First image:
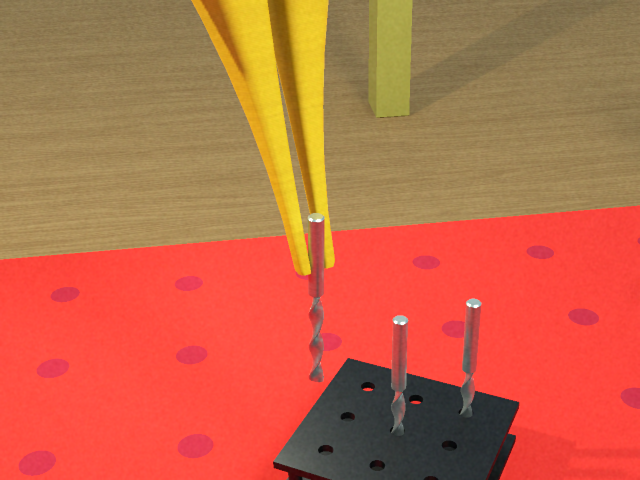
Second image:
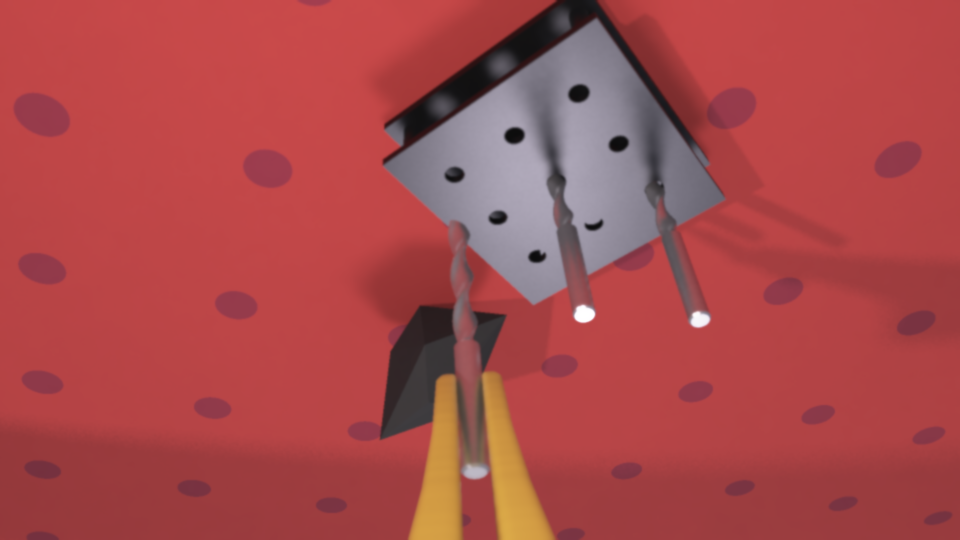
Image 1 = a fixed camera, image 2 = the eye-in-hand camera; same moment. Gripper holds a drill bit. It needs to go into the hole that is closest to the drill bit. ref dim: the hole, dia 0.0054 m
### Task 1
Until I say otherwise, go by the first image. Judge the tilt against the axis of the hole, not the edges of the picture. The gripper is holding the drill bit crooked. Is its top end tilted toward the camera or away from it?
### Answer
toward
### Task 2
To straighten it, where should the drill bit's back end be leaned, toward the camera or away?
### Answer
It should be leaned away from the camera.
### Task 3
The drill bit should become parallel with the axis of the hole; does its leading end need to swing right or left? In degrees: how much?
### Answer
1 degree right
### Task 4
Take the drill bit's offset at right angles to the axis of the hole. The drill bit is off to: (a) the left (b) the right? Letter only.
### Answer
a
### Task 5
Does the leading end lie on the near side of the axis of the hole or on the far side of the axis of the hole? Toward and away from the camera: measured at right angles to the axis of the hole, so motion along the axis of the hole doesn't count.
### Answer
far side
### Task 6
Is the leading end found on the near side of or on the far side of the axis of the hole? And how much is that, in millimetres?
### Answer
5.0 mm to the far side
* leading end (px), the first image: [316, 379]
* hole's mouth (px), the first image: [325, 450]
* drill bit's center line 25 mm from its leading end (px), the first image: [316, 319]
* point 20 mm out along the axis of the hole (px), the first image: [324, 404]
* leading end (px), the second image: [458, 225]
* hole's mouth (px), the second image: [454, 174]
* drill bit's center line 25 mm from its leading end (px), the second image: [464, 307]
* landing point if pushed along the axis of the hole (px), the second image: [453, 157]
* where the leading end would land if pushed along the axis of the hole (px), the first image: [317, 440]
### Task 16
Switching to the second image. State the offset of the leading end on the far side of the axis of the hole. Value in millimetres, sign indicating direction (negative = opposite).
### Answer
-5.7
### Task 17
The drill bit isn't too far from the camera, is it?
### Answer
No, it isn't.
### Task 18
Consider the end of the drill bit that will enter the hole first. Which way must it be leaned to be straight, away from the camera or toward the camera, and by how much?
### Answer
Away from the camera, 2°
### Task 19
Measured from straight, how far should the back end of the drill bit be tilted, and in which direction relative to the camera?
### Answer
2°, toward the camera
